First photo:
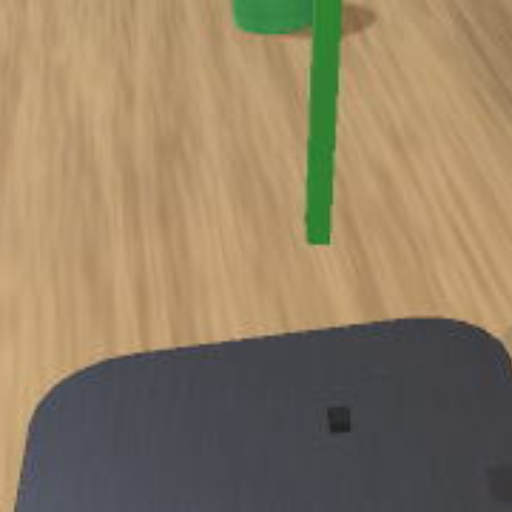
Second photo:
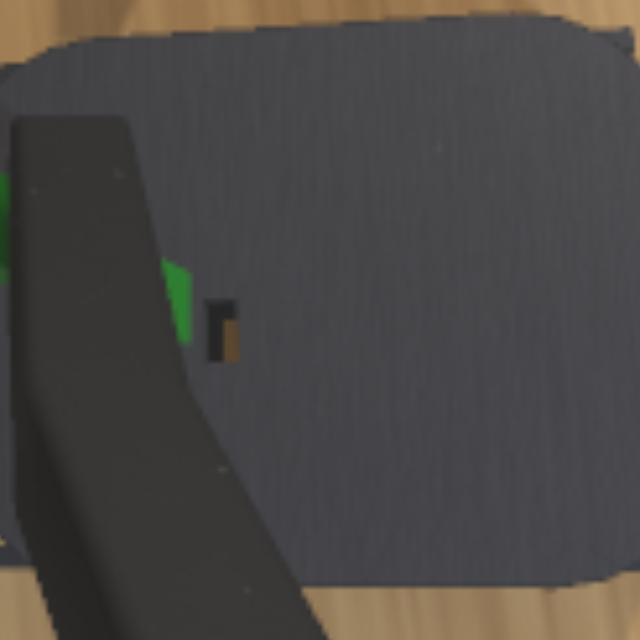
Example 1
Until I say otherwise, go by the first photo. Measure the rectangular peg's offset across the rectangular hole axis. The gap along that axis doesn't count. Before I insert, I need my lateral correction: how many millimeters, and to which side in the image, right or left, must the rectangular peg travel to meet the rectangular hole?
1.4 mm, left
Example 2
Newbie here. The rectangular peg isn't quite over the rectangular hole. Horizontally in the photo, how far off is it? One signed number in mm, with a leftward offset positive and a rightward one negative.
-1.4 mm
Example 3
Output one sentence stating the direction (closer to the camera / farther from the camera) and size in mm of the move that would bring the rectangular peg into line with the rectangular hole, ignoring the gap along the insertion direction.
Move it 1.7 mm closer to the camera.
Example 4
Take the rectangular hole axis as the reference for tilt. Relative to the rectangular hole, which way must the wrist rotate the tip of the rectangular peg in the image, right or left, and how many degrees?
Right, 10 degrees
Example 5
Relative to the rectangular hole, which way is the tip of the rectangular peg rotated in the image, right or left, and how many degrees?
Left, 10 degrees
